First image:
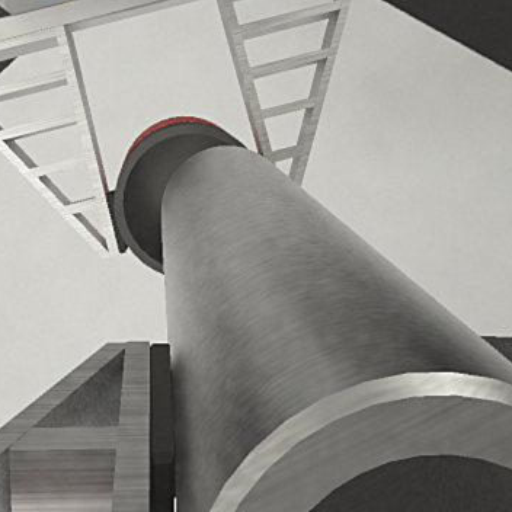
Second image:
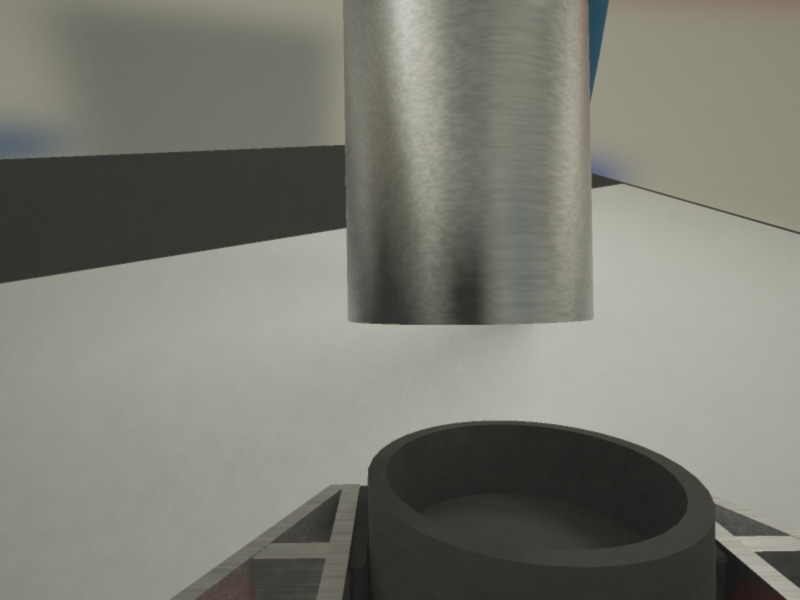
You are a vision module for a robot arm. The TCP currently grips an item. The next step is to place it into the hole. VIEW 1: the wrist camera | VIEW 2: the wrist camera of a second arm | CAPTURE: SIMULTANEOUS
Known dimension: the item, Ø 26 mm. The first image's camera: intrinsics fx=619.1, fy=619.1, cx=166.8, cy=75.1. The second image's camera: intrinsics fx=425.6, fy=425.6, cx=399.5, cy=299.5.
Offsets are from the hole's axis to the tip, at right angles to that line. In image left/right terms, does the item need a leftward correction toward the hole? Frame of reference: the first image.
Yes

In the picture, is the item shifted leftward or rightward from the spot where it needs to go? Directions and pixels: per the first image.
It's shifted rightward.

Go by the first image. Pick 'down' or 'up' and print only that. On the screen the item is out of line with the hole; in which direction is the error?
up

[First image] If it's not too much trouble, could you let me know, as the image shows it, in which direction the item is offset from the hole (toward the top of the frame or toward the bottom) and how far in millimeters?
Toward the top of the frame, 1.4 mm
